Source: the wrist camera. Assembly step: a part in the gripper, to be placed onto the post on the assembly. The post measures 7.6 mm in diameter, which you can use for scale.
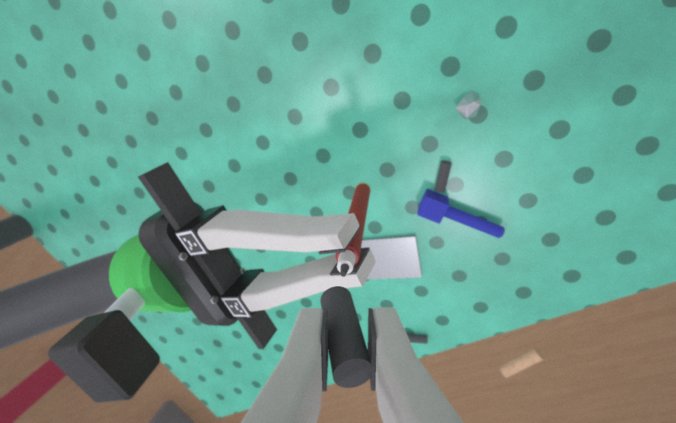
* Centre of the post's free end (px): (343, 274)
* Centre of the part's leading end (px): (335, 298)
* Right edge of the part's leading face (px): (350, 299)
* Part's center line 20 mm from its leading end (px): (345, 339)
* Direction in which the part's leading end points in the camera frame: [-0.17, -0.42, 0.89]
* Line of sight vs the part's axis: 41°
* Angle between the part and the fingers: 14°
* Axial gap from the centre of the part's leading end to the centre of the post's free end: 12.8 mm
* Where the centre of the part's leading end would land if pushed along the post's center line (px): (340, 279)
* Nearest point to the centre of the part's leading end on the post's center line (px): (338, 293)
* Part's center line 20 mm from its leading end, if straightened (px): (326, 337)
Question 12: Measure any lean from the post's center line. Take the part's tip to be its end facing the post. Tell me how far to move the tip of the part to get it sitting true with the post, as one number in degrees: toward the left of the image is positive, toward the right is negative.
-17°
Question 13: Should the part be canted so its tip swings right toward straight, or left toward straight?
Right
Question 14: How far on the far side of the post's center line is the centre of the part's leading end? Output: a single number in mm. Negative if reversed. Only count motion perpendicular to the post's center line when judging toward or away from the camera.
2.6
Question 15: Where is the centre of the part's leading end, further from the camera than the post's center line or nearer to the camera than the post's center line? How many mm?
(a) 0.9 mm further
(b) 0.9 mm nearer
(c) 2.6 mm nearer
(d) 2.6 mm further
d
